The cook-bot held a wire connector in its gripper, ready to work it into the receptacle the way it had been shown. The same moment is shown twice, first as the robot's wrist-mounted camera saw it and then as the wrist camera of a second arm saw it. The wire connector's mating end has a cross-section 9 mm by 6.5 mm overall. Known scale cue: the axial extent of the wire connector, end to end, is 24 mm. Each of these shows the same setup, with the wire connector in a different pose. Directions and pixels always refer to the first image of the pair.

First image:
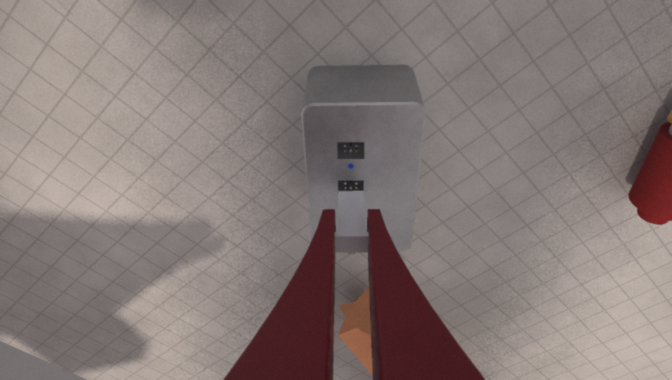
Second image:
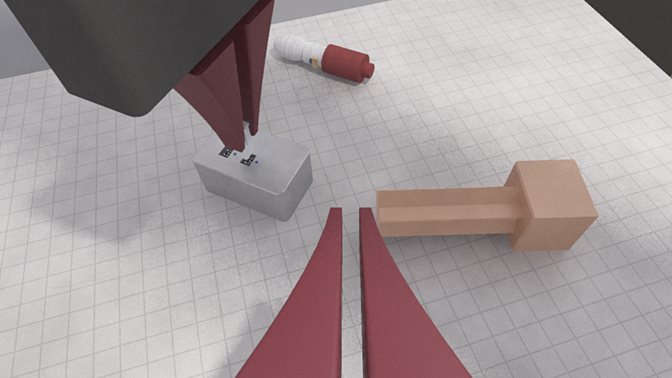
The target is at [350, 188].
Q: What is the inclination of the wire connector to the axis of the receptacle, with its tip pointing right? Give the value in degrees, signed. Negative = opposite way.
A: 0
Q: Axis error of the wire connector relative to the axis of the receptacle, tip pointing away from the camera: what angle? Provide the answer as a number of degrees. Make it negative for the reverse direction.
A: 0
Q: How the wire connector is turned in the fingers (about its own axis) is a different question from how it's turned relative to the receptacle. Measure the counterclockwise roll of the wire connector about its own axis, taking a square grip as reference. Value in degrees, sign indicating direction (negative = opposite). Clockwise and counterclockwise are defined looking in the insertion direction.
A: 0
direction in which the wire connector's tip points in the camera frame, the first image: [0.02, -0.60, 0.80]

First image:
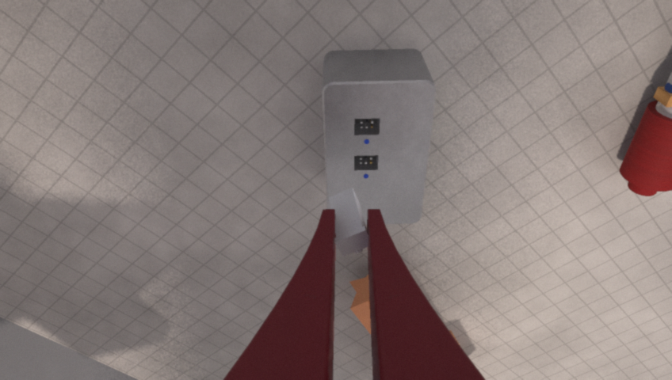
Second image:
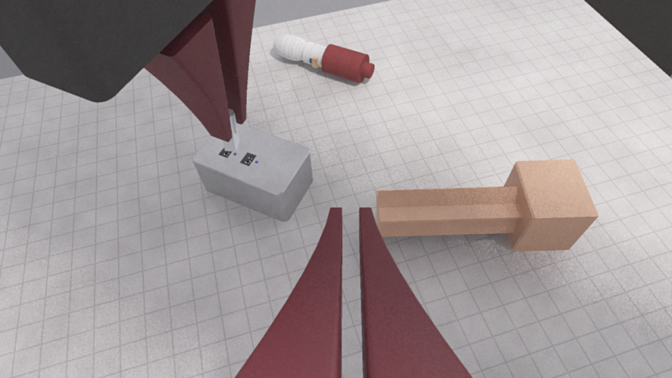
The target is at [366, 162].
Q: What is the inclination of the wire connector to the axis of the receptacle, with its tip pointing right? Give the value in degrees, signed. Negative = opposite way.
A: -7
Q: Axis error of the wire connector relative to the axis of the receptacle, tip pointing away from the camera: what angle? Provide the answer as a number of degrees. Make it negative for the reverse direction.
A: 0
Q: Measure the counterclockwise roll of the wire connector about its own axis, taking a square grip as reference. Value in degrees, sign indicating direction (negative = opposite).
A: 22
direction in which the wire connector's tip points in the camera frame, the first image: [-0.12, -0.58, 0.81]

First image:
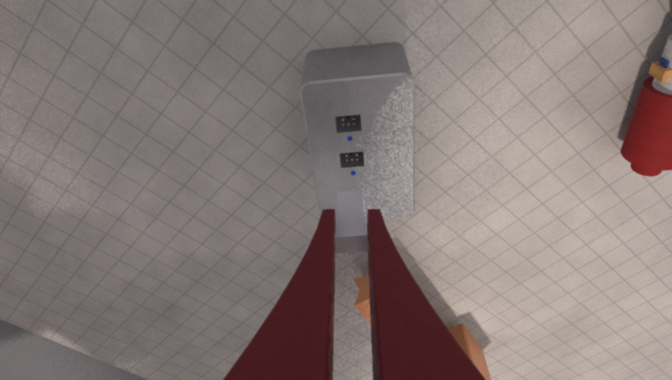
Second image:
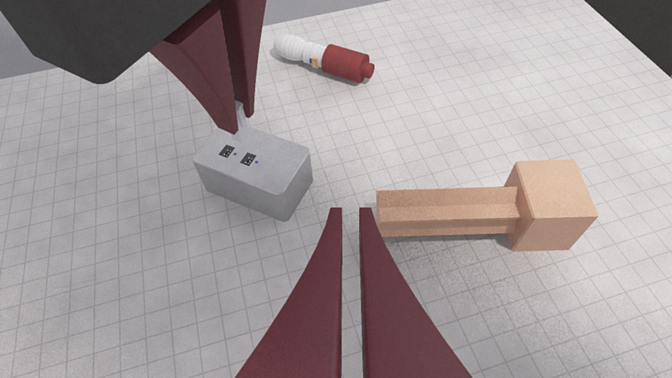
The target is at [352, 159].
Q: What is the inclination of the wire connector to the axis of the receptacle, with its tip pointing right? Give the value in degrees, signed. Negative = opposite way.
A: 1
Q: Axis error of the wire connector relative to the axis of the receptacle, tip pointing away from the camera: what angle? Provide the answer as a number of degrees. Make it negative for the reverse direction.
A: 0
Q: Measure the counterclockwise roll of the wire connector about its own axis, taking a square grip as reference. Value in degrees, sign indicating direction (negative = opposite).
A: 5
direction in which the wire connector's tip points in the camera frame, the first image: [0.02, -0.60, 0.80]

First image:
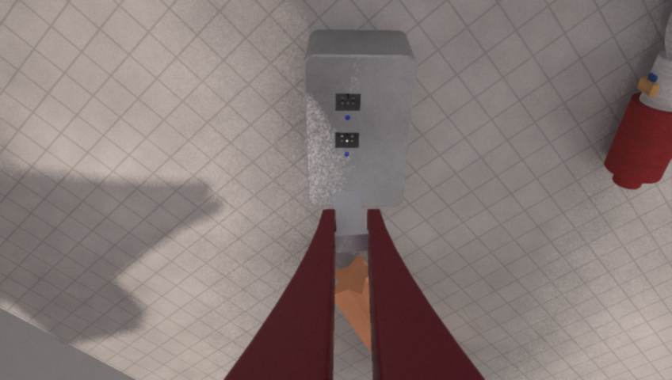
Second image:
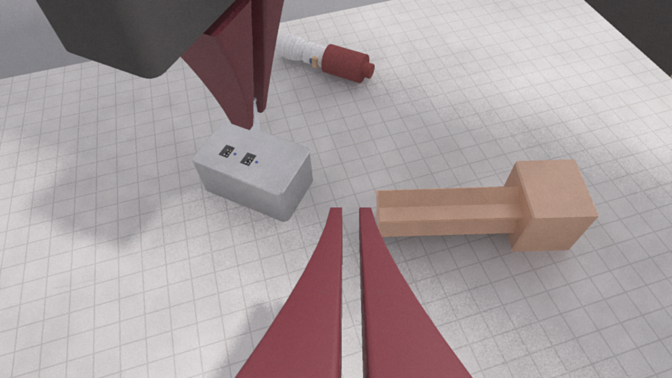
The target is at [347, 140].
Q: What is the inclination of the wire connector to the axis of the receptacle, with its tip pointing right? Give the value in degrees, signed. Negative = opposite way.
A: -4
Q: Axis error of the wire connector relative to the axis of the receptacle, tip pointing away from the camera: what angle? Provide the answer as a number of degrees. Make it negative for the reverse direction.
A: 0
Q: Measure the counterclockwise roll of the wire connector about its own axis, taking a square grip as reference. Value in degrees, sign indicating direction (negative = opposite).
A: 1
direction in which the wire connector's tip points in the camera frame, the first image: [-0.06, -0.57, 0.82]
